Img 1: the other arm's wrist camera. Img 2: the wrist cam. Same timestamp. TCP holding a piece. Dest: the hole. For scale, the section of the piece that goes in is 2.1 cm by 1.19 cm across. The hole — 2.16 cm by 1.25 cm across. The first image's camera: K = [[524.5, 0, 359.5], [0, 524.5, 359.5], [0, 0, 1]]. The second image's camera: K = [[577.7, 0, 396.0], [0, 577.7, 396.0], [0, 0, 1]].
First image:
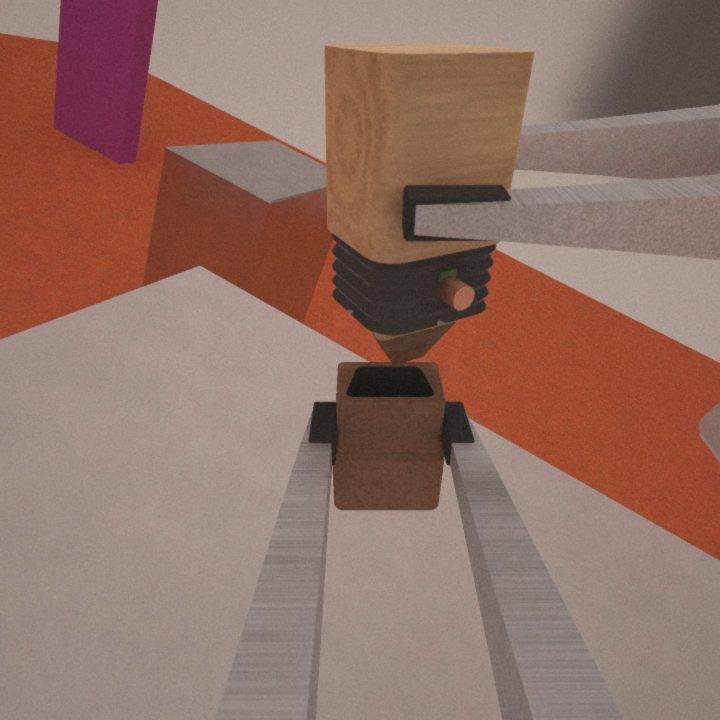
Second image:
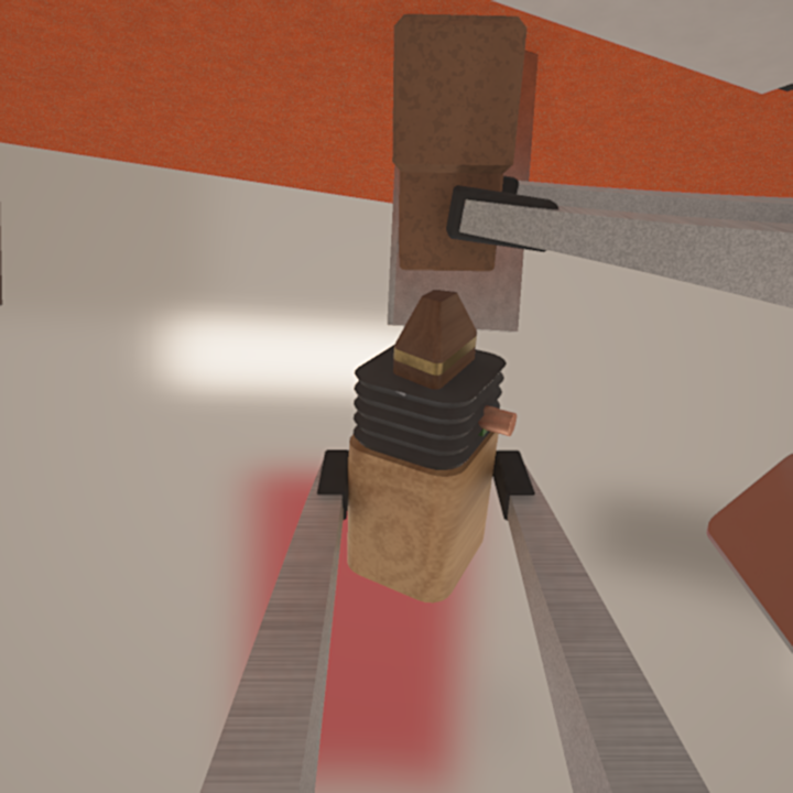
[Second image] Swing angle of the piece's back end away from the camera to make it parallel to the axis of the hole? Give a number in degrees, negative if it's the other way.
1

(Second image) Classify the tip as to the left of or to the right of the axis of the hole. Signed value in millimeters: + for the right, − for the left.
-0.2

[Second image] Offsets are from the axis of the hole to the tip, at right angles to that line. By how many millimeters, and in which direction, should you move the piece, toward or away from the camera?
3.3 mm away from the camera

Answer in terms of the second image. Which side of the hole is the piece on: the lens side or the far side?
the lens side

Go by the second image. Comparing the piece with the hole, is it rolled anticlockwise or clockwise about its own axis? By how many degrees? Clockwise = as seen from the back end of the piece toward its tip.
28° anticlockwise

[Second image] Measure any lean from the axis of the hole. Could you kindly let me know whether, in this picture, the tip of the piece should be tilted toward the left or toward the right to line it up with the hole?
The tip should be tilted toward the left.

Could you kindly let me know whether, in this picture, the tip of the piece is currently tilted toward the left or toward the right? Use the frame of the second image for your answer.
The tip is tilted toward the right.
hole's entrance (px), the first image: (389, 381)
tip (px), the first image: (403, 355)
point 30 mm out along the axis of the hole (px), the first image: (393, 272)
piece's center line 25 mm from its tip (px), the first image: (411, 260)
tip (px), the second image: (438, 294)
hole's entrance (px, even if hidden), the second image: (441, 254)
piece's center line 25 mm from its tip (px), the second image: (429, 405)
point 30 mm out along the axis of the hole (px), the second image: (435, 388)
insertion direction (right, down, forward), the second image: [0.02, -0.89, -0.45]
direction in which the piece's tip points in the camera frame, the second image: [0.05, -0.90, -0.44]
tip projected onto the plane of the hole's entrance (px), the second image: (440, 258)
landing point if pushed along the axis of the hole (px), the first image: (402, 379)
